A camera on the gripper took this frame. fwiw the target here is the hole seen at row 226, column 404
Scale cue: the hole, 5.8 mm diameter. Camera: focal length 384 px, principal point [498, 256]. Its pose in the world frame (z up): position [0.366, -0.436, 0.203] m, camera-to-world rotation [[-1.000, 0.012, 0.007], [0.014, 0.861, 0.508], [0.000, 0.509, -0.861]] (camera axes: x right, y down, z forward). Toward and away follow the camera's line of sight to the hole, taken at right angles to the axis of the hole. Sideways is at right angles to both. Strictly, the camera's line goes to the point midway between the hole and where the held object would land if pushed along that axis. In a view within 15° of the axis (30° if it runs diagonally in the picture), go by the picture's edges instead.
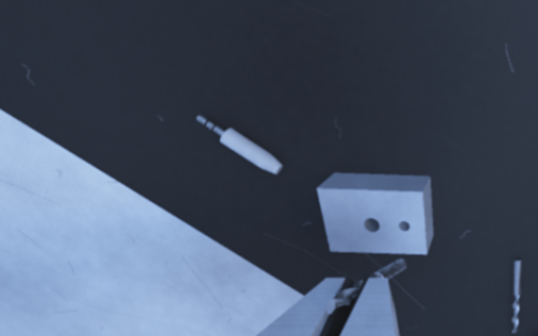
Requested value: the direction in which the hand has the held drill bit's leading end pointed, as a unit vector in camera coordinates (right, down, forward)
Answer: [0.09, -0.18, 0.98]

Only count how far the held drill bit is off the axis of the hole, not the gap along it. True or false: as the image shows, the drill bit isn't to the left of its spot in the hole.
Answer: True

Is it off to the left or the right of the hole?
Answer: right

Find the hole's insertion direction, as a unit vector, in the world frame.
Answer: [0.00, 0.00, -1.00]

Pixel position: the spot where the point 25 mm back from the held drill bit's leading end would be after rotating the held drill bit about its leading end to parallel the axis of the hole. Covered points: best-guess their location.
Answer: [386, 300]

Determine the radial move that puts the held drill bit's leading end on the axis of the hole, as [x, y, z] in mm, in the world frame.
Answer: [7.7, 2.0, 0.0]

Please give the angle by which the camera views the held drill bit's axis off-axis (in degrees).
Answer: 23

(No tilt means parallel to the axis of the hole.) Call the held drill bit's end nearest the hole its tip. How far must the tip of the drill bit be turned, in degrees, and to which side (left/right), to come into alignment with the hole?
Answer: 14 degrees, left

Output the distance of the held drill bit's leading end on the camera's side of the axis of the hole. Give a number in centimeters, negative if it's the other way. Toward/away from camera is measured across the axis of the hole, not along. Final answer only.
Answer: 0.53

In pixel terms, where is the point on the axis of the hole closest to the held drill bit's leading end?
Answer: [384, 268]

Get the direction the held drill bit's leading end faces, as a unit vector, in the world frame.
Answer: [-0.09, 0.34, -0.94]

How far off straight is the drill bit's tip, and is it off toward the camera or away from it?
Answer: 15°, away from the camera

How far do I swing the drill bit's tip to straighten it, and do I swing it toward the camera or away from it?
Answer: 15°, toward the camera

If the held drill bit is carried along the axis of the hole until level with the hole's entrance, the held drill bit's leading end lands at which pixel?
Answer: [418, 222]

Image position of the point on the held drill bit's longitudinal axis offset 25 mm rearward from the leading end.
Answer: [377, 278]

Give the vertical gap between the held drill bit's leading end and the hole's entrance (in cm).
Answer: 4.06
